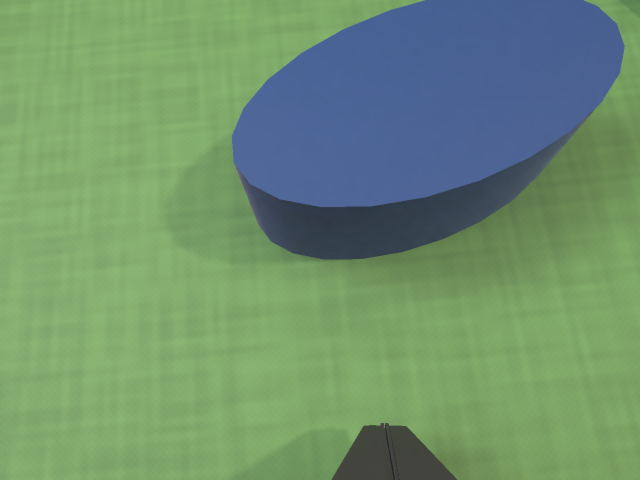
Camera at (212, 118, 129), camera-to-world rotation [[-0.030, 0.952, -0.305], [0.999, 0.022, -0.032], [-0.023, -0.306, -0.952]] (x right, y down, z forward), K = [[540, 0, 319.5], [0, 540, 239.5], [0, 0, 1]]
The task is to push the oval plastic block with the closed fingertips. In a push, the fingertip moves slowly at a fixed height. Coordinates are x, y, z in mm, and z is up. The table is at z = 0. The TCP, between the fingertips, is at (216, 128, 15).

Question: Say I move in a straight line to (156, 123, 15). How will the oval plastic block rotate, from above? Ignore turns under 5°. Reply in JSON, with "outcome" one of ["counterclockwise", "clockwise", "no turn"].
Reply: {"outcome": "clockwise"}

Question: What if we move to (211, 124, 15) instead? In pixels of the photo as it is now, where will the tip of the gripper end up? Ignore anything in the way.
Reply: (364, 412)

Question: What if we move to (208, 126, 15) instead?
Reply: (372, 394)
